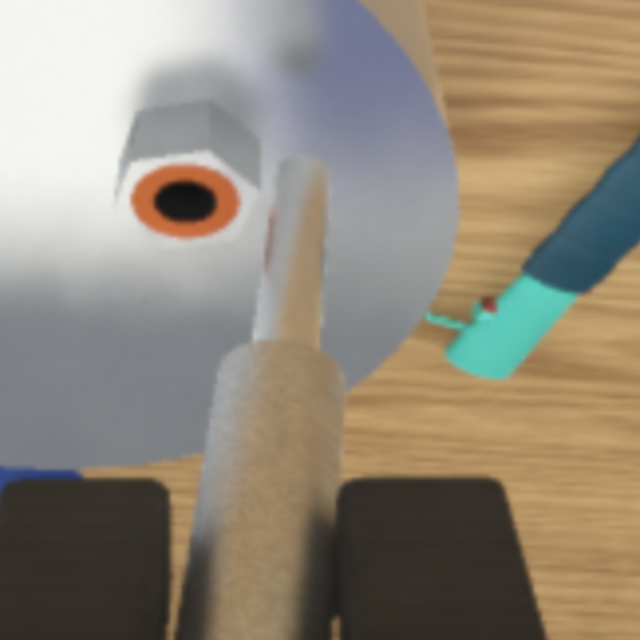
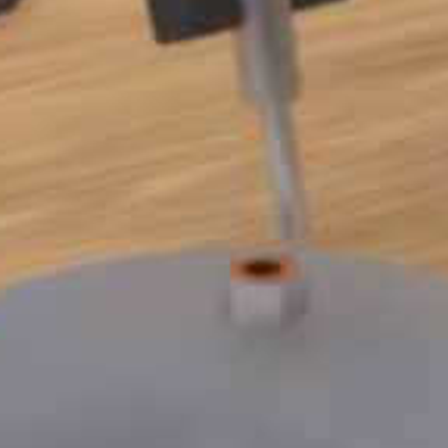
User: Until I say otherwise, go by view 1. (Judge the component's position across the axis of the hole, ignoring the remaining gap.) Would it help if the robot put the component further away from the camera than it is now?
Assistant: Yes
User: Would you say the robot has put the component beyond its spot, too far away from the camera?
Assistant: No
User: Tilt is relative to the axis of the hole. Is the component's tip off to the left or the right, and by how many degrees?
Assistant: The right, 6°
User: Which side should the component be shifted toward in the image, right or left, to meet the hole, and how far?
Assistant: Left, 9 mm
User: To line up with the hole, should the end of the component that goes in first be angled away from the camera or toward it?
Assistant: toward
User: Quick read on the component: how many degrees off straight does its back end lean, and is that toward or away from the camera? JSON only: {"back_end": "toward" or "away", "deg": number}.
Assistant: {"back_end": "toward", "deg": 4}
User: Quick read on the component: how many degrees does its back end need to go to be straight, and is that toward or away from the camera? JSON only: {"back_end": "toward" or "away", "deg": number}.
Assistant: {"back_end": "away", "deg": 4}
